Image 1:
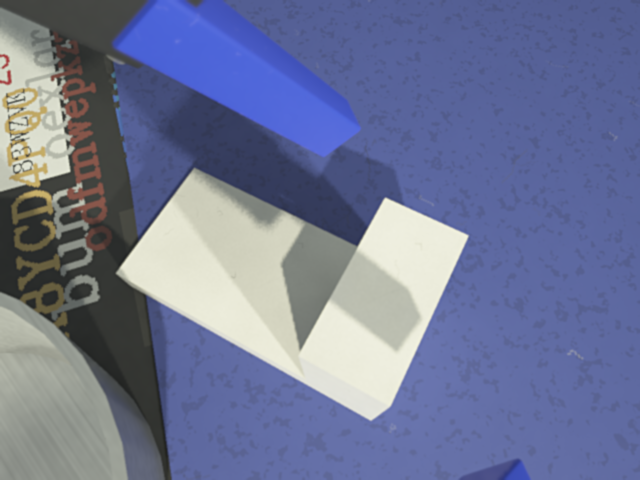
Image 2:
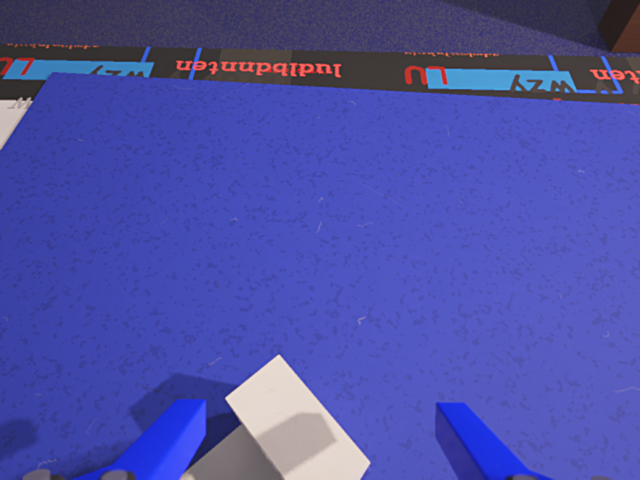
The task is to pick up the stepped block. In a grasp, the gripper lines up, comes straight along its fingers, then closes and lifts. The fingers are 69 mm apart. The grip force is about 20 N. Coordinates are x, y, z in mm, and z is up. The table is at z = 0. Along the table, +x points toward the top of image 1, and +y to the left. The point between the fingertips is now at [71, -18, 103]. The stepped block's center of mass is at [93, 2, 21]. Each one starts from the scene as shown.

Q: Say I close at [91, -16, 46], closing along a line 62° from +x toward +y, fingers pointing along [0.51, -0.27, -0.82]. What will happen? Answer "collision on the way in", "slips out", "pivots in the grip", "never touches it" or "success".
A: success

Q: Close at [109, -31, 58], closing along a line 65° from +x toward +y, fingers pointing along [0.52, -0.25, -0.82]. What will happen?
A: It's held firmly, and lifts cleanly.

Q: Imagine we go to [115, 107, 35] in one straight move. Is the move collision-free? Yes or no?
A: No

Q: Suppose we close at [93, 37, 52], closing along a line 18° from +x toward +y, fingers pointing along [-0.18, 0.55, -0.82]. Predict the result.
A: The fingers miss it, and close on air.

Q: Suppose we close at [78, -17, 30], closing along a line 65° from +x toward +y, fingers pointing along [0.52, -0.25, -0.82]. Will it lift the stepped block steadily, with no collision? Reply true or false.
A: true

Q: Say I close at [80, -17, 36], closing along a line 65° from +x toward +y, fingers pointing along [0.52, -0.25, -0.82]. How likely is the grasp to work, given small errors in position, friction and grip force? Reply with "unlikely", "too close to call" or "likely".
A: likely
